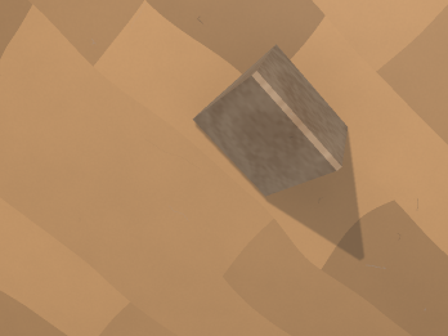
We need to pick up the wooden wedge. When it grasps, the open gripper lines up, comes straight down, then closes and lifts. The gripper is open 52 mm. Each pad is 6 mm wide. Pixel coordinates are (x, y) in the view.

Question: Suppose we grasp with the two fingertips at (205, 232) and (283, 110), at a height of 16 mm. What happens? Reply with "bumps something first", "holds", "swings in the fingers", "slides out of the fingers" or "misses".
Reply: bumps something first
